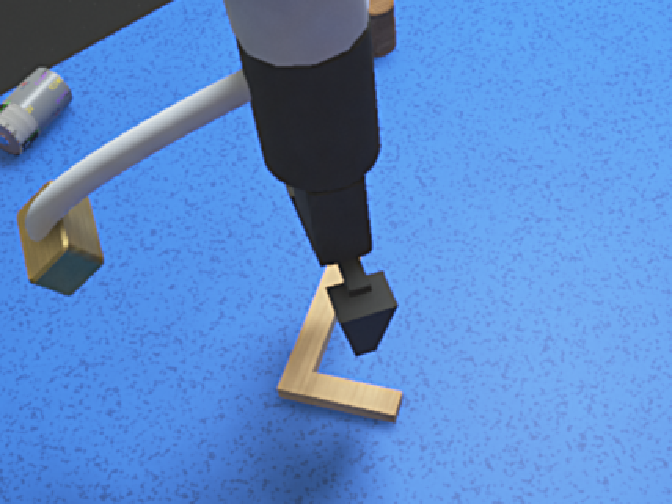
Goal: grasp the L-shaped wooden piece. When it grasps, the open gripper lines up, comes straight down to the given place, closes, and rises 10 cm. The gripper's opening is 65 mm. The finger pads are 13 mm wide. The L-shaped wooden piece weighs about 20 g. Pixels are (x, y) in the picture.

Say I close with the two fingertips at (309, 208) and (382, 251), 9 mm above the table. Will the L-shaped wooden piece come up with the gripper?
No.
